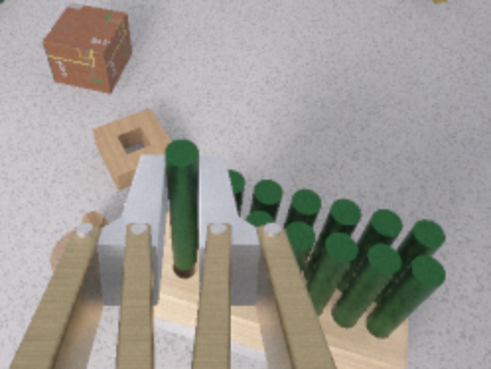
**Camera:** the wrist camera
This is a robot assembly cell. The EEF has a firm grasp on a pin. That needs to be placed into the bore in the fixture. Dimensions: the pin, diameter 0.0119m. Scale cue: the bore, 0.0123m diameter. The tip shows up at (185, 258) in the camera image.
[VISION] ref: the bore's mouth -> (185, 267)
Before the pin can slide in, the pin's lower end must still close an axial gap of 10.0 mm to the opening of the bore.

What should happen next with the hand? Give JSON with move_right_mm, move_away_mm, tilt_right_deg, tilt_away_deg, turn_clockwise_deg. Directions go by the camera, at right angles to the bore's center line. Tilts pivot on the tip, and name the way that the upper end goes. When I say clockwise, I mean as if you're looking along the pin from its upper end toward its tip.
{"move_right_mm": -0.1, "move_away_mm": -0.1, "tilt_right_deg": 0, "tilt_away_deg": 0, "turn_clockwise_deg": 0}

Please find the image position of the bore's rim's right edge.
(197, 266)

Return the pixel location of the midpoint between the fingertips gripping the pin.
(182, 180)

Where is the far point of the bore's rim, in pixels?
(184, 255)

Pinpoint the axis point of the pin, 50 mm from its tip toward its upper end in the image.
(183, 205)

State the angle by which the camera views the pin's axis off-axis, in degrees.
24°

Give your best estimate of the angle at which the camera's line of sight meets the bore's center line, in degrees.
23°

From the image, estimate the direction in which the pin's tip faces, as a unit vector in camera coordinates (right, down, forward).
[0.00, 0.63, 0.78]

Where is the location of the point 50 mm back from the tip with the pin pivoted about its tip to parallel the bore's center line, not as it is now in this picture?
(183, 205)
